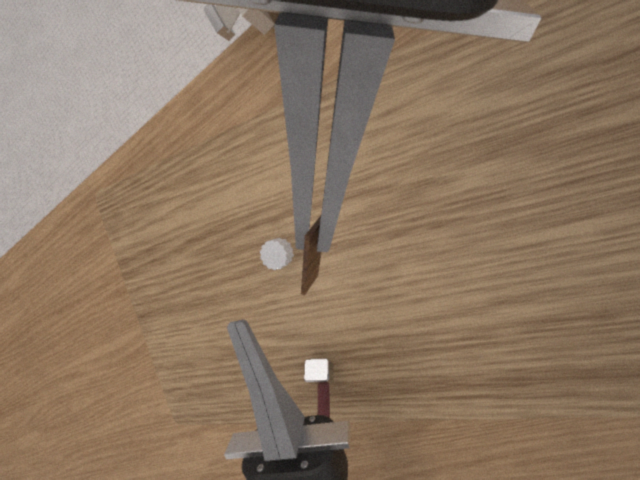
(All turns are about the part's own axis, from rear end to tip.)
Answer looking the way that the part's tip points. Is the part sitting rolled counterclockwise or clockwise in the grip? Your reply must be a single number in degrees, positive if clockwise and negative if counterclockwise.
+25.1

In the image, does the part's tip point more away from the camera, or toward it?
away

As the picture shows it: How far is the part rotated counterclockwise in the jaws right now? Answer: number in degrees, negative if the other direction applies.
-25.1

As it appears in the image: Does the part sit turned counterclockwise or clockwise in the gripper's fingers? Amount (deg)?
clockwise, 25.1 deg
